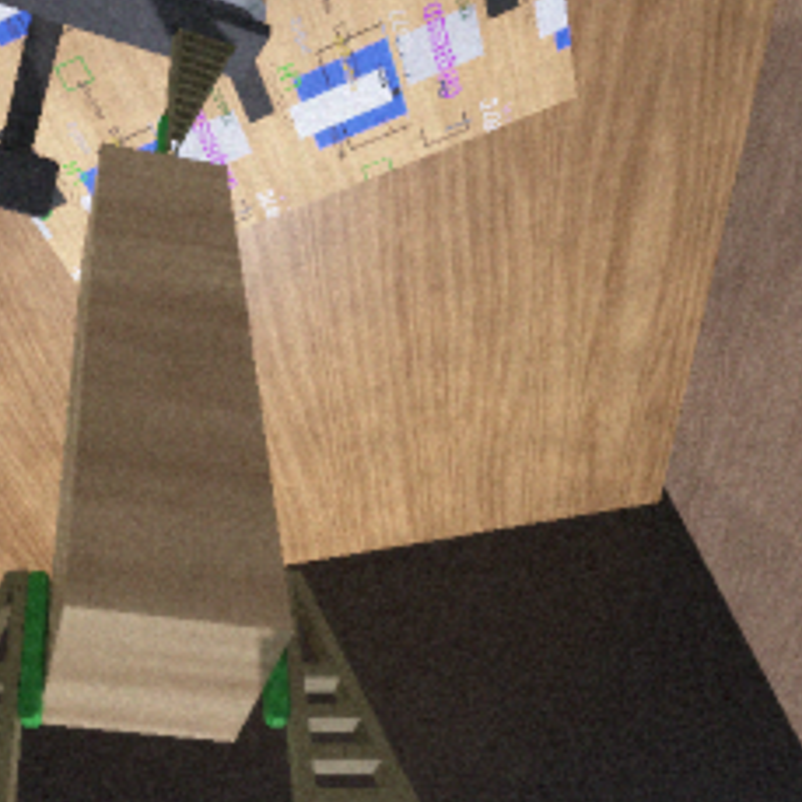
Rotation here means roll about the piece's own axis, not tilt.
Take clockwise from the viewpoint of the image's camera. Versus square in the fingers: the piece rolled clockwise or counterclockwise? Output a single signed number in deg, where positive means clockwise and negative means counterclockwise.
+11
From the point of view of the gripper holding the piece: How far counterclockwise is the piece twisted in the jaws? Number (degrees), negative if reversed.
-11
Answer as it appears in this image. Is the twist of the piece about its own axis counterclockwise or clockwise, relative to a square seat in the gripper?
clockwise
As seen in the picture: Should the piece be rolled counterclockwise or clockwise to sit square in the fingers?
counterclockwise
